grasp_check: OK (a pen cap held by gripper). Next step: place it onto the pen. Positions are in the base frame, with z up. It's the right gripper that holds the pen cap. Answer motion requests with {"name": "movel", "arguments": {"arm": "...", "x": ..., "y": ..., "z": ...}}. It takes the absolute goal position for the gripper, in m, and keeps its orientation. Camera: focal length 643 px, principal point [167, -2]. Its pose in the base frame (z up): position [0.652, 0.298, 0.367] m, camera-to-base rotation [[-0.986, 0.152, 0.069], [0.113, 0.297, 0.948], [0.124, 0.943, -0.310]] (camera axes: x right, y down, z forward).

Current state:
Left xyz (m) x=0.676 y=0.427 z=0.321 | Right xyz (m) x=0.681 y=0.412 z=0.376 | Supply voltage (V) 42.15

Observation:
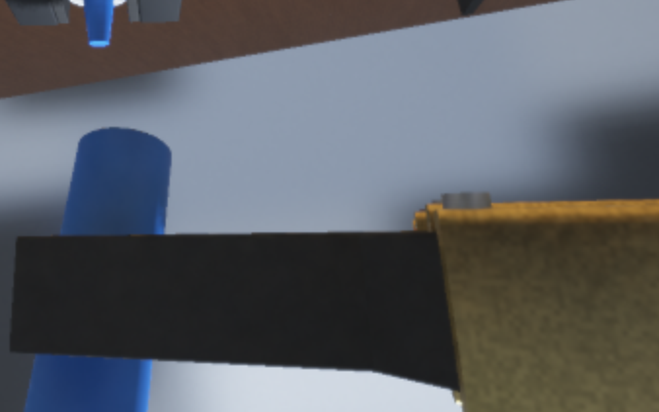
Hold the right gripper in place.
{"name": "movel", "arguments": {"arm": "right", "x": 0.681, "y": 0.412, "z": 0.376}}
